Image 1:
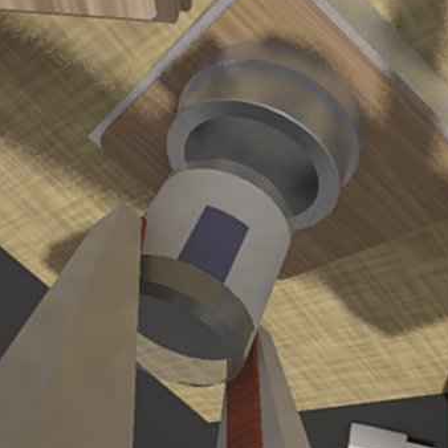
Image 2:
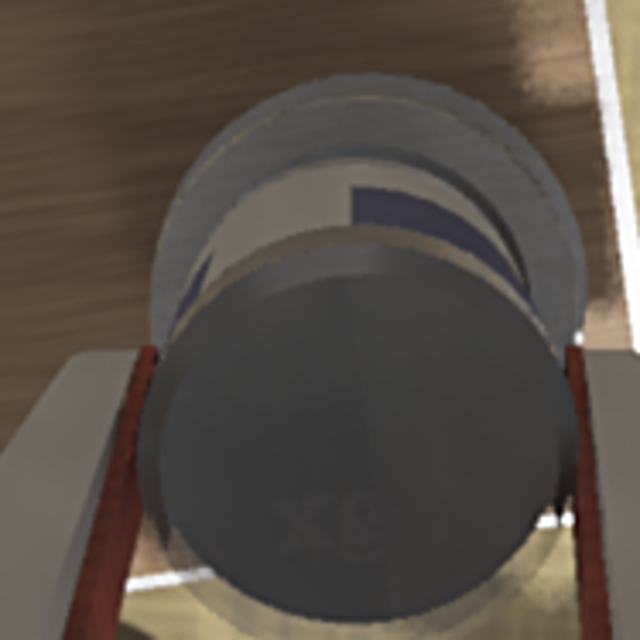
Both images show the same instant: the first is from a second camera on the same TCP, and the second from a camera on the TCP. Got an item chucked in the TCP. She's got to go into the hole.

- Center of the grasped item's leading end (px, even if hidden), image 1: (230, 207)
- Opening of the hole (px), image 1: (249, 172)
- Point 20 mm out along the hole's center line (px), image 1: (224, 226)
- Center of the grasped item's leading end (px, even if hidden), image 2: (355, 318)
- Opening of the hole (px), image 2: (364, 312)
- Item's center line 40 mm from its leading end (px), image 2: (360, 448)
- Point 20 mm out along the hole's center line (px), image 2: (351, 347)
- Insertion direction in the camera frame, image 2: [-0.01, -0.13, 0.99]
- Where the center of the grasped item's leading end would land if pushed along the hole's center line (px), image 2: (362, 298)
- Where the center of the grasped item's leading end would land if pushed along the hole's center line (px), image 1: (245, 174)
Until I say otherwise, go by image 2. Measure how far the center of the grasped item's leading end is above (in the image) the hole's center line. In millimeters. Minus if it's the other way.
1.6
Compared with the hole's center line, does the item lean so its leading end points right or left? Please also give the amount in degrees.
Left, 4°
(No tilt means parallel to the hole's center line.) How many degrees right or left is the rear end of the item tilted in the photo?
4° right.
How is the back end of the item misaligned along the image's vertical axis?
Tilted down
